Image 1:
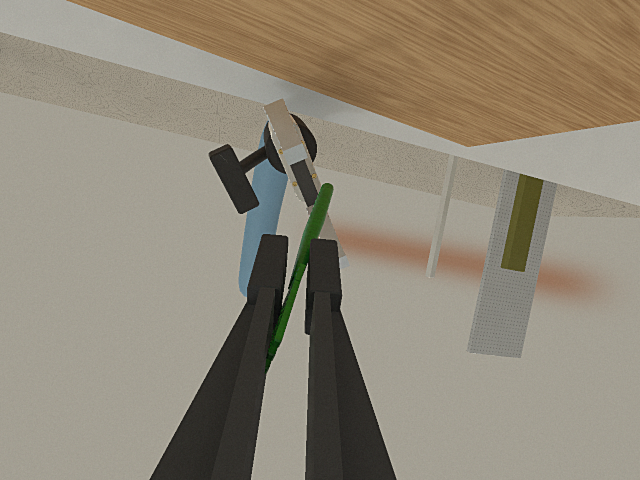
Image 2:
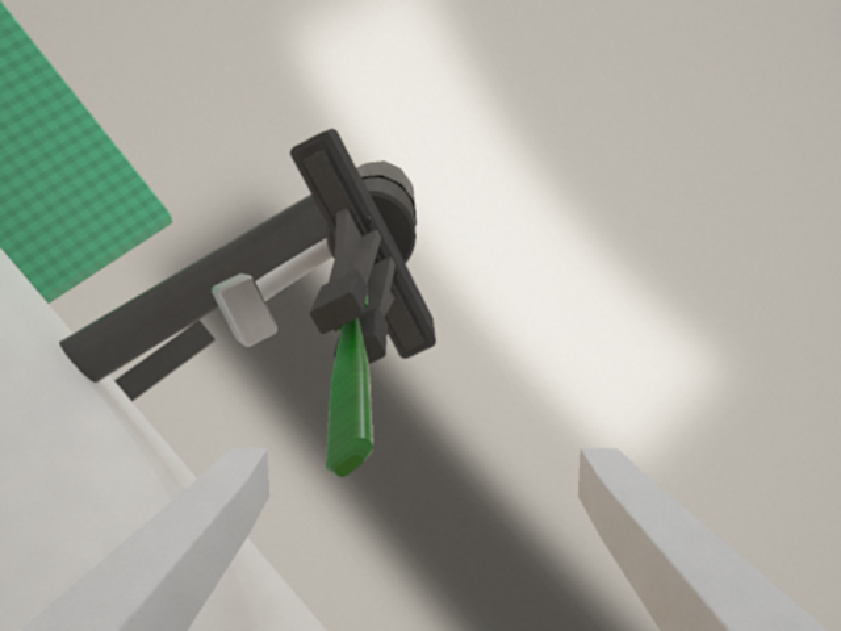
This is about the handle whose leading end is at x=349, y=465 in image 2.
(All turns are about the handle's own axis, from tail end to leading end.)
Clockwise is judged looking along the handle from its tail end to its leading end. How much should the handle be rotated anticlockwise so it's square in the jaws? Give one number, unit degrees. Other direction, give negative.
15
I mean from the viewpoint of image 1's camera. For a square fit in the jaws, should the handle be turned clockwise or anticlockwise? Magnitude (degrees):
15 degrees anticlockwise
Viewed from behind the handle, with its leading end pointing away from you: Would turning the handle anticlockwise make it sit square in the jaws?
yes
